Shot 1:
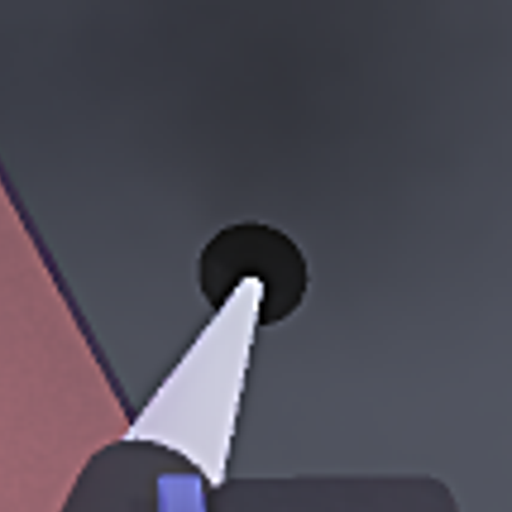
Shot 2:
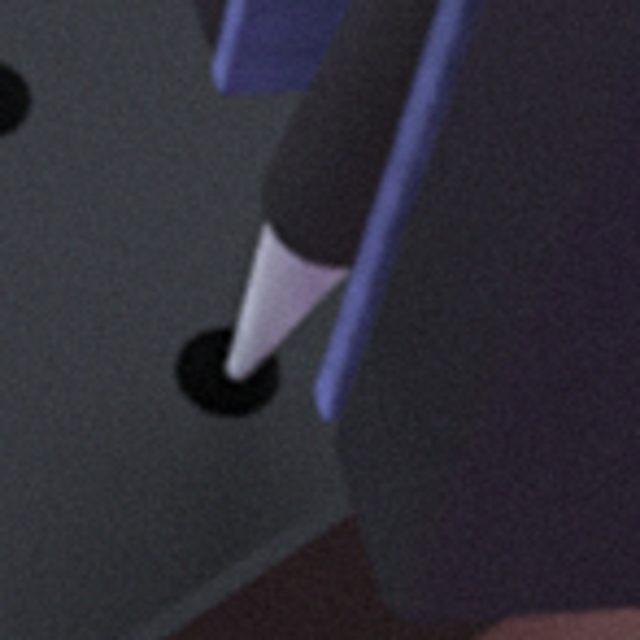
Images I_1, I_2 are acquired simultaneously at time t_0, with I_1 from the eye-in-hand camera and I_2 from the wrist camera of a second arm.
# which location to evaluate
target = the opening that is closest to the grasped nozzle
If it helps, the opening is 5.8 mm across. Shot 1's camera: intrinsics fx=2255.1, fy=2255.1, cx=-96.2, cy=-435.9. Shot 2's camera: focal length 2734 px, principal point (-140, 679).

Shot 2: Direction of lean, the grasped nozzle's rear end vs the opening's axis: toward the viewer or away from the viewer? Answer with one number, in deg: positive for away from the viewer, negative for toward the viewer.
-9
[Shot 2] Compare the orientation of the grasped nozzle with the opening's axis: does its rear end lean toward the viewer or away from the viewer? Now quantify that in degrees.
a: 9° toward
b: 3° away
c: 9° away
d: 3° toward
a
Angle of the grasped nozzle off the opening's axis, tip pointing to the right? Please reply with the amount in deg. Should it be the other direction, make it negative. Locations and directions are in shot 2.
-7
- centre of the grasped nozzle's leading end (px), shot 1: (252, 286)
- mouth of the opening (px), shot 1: (252, 274)
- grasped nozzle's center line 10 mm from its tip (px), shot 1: (208, 381)
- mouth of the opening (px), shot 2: (228, 372)
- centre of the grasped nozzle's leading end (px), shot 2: (238, 368)
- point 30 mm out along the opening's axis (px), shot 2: (311, 11)
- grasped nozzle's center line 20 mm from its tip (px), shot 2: (326, 213)
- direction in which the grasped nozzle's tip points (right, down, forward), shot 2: [-0.07, 0.25, 0.96]
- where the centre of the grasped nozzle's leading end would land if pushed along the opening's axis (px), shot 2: (237, 371)
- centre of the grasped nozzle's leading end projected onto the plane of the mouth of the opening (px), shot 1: (252, 283)
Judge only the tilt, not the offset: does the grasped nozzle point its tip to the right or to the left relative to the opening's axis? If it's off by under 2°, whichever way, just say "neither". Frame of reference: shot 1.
right
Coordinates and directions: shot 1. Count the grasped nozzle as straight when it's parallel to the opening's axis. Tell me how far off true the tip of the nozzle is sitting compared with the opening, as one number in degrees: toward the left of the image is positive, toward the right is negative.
-11°
